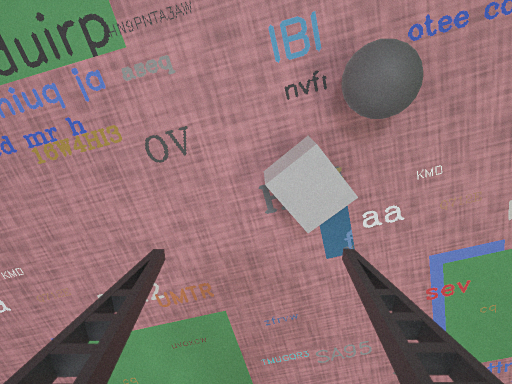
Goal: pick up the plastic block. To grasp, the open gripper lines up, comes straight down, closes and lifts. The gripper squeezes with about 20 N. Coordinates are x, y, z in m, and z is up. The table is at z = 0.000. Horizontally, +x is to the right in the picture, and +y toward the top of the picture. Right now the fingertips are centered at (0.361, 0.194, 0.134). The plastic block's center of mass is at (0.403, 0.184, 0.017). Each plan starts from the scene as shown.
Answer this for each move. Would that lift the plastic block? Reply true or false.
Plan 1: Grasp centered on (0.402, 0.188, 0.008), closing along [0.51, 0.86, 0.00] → true
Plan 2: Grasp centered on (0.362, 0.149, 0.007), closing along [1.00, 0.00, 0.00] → false
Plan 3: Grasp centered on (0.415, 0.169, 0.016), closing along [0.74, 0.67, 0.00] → true
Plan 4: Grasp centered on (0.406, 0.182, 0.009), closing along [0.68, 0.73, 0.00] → true
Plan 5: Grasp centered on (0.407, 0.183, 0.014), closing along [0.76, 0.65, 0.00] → true
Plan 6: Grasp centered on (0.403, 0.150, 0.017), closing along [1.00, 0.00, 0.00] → false
